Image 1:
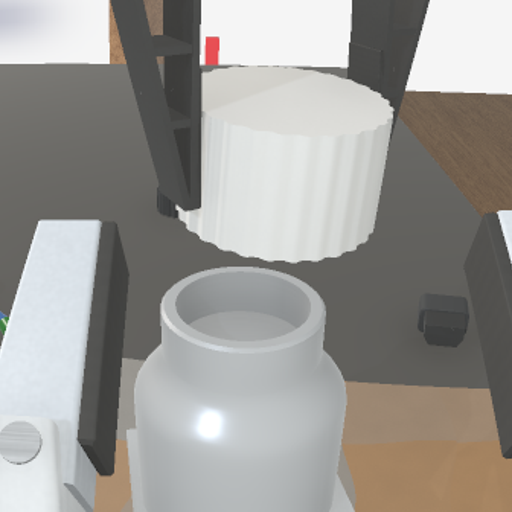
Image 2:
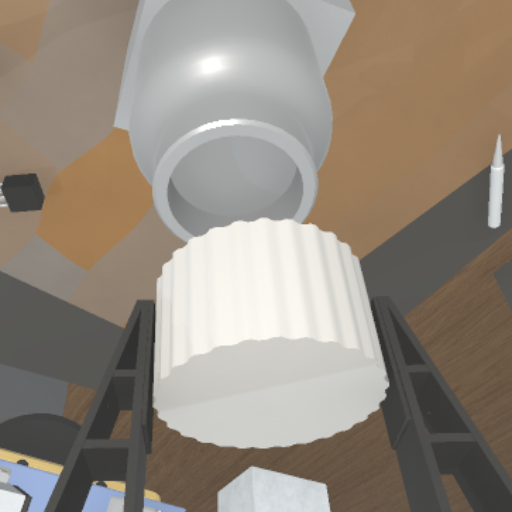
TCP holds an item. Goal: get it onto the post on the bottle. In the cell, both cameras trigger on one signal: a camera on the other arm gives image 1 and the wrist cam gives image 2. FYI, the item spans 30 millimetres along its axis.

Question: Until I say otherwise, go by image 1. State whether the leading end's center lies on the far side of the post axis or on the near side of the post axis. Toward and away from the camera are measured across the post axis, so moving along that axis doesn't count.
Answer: near side
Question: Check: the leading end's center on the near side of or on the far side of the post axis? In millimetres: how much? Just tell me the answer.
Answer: near side, 3 mm
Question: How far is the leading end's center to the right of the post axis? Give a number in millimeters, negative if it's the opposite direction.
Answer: 7
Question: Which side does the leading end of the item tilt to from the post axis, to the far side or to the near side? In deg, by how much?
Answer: far side, 4°
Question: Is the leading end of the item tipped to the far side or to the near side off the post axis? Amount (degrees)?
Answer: far side, 4°
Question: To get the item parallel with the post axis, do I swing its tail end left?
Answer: yes
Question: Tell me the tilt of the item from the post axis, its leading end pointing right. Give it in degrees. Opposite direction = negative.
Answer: -3
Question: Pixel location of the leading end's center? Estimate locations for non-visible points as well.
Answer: (275, 209)
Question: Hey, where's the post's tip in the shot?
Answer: (243, 303)
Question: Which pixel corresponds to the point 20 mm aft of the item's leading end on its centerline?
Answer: (284, 136)
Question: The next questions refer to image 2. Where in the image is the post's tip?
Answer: (235, 195)
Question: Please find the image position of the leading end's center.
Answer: (258, 291)
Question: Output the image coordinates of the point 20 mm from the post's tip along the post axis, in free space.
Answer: (238, 244)
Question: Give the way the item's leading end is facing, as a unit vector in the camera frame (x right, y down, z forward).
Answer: [-0.03, -0.79, 0.61]
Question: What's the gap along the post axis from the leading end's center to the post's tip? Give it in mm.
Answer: 30 mm
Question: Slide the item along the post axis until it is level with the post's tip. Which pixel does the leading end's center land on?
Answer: (250, 214)
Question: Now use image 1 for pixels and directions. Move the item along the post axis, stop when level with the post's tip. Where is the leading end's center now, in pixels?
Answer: (270, 310)
